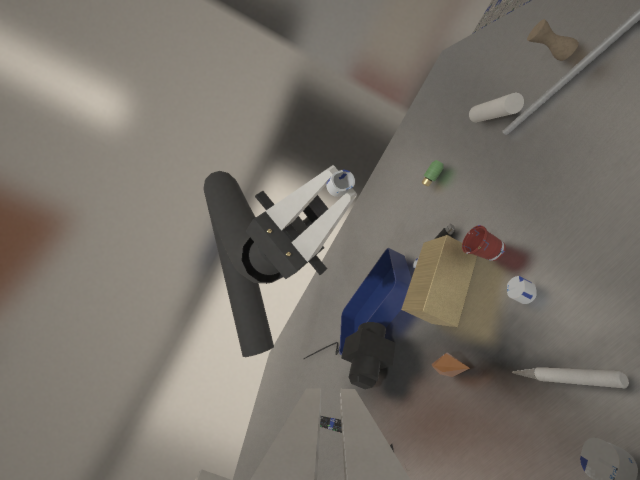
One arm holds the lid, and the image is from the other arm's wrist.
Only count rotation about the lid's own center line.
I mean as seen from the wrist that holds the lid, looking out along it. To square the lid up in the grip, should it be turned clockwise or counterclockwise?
Clockwise
